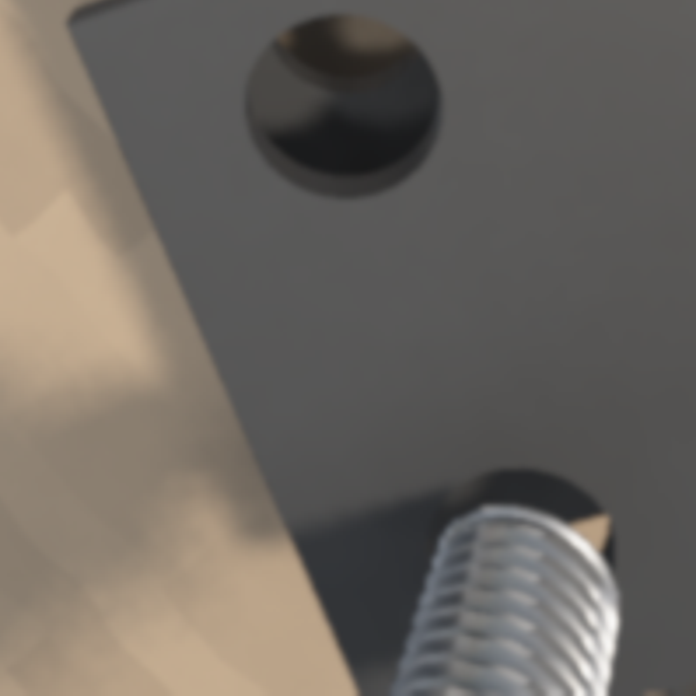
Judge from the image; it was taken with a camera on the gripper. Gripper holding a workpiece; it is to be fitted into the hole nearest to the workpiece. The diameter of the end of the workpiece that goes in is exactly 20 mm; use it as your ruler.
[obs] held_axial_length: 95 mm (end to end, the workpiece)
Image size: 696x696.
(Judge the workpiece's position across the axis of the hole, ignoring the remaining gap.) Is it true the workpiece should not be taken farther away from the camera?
No

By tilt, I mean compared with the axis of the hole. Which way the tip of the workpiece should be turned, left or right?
It should be turned to the left.

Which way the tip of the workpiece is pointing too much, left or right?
It points too much to the right.

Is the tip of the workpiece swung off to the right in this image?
Yes.
